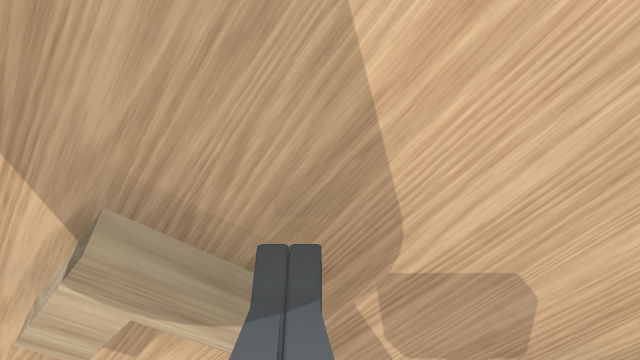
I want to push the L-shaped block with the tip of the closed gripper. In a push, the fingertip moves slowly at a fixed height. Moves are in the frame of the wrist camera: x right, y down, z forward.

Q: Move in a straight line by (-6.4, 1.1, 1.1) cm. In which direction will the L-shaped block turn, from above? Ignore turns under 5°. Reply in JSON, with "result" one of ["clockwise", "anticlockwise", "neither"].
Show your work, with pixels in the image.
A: The push goes from (290, 254) to (82, 284).
In the image, it goes mostly left.
The center of mass is at (152, 300).
The push's line passes above the center of mass.
Pushing left, above the center of mass, turns it counterclockwise.
Answer: {"result": "anticlockwise"}
